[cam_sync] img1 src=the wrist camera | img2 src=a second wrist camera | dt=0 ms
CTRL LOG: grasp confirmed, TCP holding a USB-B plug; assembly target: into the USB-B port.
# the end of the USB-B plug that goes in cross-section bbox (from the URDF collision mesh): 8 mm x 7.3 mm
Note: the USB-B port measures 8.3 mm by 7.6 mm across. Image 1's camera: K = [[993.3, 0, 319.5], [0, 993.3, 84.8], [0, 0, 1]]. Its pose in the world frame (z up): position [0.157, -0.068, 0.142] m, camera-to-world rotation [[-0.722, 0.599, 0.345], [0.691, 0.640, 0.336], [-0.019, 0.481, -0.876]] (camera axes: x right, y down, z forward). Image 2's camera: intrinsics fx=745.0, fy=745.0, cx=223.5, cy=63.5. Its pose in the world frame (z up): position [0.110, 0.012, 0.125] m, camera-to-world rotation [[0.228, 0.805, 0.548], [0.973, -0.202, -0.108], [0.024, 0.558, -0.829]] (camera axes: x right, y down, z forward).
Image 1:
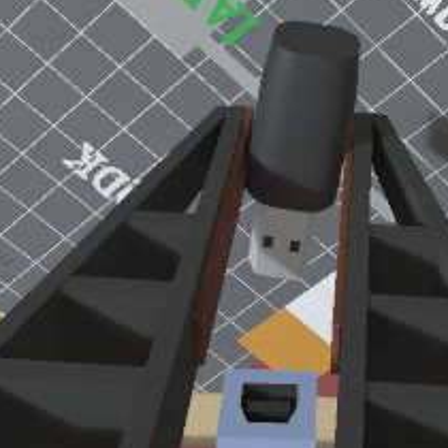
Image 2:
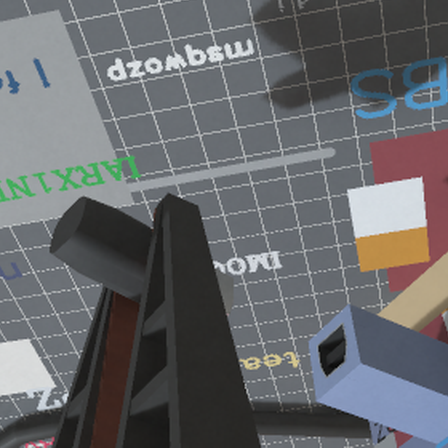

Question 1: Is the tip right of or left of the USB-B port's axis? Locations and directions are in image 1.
right

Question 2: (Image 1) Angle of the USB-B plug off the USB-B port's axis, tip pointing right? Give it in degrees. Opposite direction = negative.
-8

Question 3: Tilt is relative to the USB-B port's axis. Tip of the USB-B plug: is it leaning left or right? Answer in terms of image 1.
Left.

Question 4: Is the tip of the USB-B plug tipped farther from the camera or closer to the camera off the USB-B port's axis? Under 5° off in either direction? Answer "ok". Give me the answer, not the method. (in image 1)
ok

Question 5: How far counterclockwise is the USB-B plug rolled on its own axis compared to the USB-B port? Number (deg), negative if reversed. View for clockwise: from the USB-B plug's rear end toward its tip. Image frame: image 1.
-3

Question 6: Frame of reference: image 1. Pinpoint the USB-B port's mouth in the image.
(268, 402)

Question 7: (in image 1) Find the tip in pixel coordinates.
(278, 261)

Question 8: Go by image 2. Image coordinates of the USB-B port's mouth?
(333, 351)

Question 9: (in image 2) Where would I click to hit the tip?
(220, 305)

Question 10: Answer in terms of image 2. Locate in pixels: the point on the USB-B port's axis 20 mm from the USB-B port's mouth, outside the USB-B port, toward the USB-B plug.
(248, 319)

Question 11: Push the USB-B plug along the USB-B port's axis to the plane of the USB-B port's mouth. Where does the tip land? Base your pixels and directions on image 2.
(337, 349)

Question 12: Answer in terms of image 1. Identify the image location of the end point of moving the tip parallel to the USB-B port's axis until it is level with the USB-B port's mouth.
(277, 405)

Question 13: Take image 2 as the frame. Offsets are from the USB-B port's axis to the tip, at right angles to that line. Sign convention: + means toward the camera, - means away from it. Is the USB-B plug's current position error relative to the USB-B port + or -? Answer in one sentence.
The error is +.
